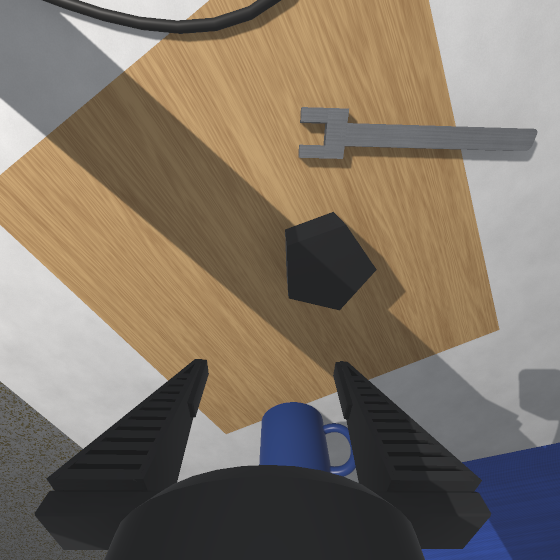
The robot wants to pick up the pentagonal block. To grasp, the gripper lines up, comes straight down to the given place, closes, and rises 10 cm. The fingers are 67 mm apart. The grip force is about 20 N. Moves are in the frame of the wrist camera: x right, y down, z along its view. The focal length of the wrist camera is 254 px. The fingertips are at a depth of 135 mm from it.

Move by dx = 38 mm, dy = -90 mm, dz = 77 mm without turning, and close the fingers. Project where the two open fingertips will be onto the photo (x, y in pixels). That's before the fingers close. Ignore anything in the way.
[279, 226] and [359, 229]

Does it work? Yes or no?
Yes

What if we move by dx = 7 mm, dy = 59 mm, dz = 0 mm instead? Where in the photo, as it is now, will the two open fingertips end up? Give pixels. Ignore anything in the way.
[222, 477] and [347, 478]

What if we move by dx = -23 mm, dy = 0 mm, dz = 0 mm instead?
[165, 366] and [291, 368]

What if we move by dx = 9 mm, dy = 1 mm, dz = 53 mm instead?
[240, 343] and [330, 345]

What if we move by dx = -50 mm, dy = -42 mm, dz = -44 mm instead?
[33, 290] and [222, 295]
